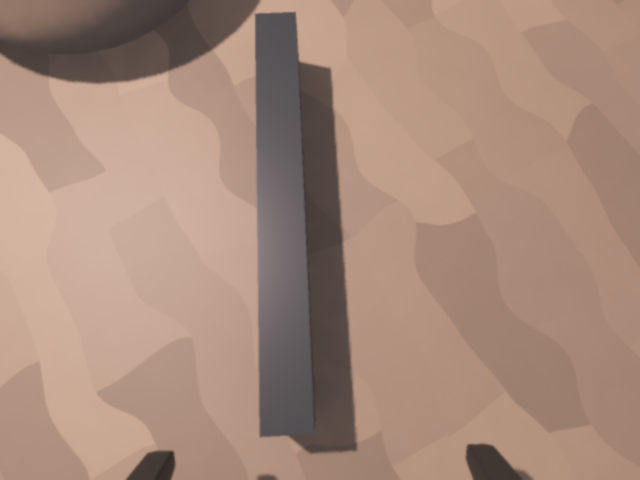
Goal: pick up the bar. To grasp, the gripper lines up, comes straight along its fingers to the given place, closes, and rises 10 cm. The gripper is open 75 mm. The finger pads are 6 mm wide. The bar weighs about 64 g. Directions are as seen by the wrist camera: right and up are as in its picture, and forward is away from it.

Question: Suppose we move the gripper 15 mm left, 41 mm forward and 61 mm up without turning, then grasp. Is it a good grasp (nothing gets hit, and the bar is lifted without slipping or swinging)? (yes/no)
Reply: yes

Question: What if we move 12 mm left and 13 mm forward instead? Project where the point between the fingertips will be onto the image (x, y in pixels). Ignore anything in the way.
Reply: (277, 432)

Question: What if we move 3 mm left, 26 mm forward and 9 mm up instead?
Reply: (311, 384)
